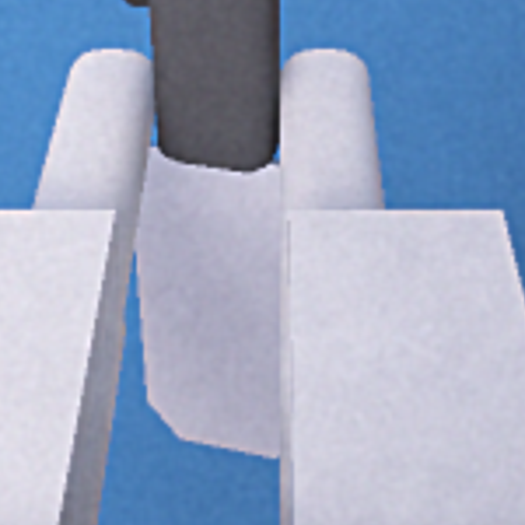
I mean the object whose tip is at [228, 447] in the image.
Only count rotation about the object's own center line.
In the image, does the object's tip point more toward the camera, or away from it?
Away
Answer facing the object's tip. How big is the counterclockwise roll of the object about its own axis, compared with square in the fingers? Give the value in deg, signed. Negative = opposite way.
13
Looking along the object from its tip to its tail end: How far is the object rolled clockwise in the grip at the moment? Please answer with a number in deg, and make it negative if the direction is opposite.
-13
